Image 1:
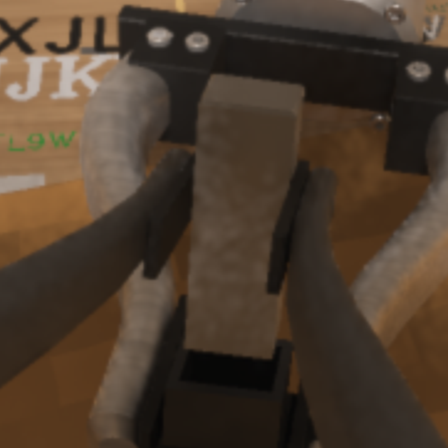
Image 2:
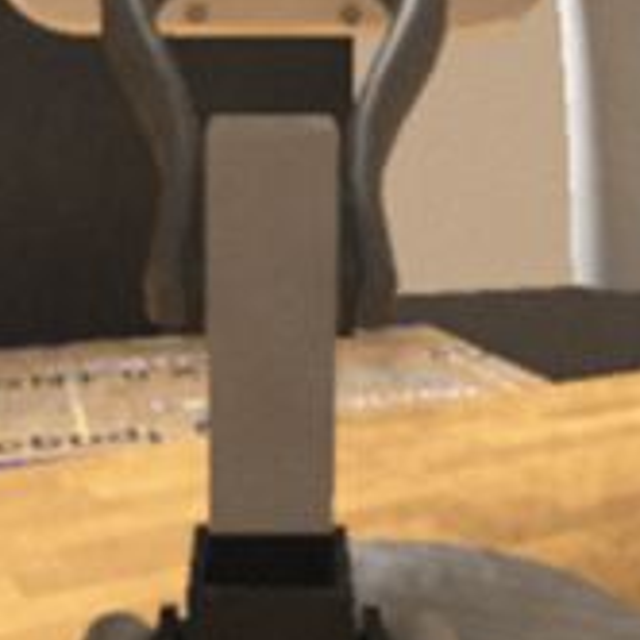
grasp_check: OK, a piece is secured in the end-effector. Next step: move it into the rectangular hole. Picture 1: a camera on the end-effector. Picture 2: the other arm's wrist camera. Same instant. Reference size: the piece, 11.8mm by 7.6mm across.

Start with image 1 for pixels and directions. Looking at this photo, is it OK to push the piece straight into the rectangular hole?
Yes. It's lined up and straight, so slide it straight in.
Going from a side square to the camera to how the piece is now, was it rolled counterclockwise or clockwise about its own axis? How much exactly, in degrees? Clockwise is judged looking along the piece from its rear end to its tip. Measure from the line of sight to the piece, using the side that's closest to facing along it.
8° clockwise
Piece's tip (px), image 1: (233, 336)
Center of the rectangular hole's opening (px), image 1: (231, 363)
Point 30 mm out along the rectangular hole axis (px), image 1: (245, 185)
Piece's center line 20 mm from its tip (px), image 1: (243, 218)
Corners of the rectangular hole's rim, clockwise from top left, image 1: (193, 335), (282, 346), (272, 392), (178, 380)
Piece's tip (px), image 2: (271, 513)
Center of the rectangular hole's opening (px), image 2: (270, 558)
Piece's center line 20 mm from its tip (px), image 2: (271, 318)
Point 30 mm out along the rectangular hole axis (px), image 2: (272, 264)
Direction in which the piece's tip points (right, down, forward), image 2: [0.00, 0.99, 0.13]
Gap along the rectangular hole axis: 5 mm
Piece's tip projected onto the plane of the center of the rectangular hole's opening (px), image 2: (271, 558)
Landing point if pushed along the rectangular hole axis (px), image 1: (231, 362)
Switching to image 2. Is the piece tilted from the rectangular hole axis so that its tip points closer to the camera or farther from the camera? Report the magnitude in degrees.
0°
